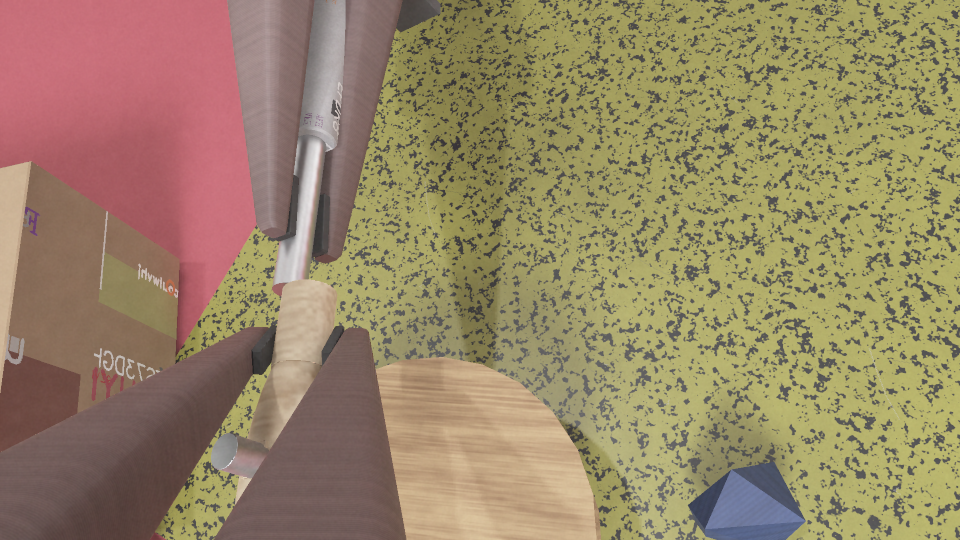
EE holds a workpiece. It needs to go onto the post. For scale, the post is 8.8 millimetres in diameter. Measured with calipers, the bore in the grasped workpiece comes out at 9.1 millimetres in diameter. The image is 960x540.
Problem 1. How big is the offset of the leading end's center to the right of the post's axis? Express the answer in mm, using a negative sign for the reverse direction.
5.2
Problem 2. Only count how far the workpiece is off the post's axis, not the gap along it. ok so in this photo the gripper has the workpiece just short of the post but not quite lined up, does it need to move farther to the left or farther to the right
farther to the left
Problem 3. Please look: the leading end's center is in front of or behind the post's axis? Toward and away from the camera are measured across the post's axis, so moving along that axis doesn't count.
In front
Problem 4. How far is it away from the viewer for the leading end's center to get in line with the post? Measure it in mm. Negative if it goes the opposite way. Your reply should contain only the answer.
2.0
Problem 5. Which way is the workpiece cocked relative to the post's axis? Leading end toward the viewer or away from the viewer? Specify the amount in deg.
0°
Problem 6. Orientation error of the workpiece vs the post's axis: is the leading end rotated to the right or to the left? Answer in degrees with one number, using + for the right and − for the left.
0
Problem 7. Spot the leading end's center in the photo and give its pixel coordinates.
(310, 291)
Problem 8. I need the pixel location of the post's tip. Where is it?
(289, 290)
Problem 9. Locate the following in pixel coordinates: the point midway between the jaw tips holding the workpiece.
(308, 336)
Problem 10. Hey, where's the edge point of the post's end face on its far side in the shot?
(288, 298)
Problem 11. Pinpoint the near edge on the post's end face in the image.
(290, 282)
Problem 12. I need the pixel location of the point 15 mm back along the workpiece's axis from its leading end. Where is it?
(303, 345)
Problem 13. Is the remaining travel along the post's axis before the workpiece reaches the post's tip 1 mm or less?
Yes
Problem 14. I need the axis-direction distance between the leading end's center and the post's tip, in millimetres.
0.5
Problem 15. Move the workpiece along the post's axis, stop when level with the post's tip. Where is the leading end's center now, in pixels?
(310, 289)
